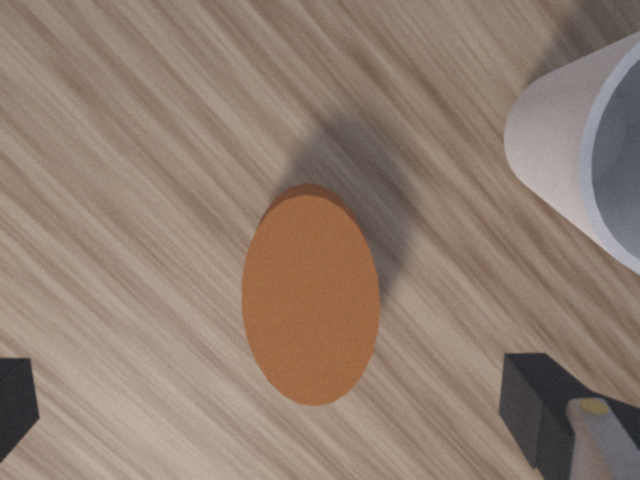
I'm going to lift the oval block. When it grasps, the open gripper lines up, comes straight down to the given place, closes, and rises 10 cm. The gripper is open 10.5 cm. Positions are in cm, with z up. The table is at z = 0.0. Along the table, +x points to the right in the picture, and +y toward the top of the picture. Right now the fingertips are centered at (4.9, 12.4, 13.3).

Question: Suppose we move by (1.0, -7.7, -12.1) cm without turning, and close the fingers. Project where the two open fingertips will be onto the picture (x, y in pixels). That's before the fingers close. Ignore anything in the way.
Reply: (206, 398) and (420, 395)

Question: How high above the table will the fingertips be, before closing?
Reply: 1.2 cm

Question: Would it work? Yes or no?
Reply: No
